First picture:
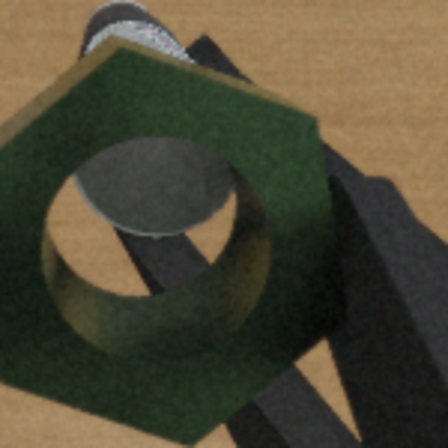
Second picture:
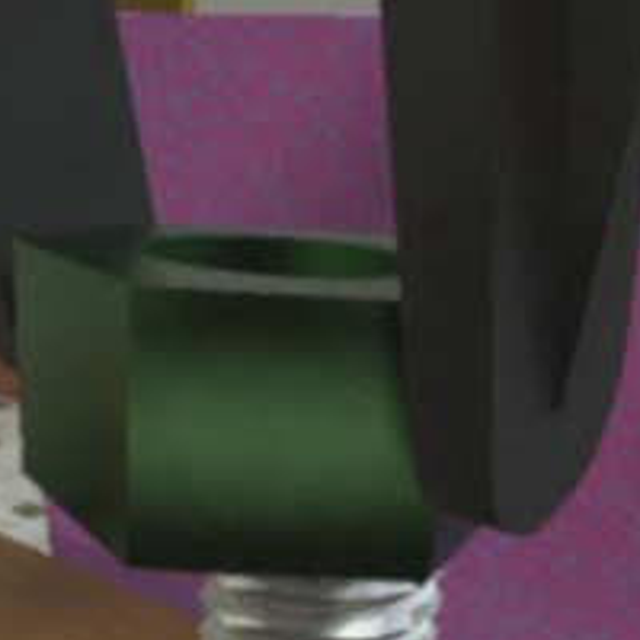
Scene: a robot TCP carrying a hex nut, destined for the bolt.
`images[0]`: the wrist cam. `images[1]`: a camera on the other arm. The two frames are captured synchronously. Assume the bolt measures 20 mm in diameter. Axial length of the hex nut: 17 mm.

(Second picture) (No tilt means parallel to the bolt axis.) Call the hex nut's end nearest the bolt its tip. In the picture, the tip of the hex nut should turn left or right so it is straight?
right
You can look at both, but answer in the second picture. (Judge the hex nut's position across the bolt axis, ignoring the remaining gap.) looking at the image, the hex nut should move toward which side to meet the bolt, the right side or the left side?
the right side
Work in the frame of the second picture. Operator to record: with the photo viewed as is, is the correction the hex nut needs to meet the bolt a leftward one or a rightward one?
Rightward
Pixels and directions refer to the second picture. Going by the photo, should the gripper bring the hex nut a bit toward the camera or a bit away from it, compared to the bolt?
A bit away from the camera, 3.5 mm.
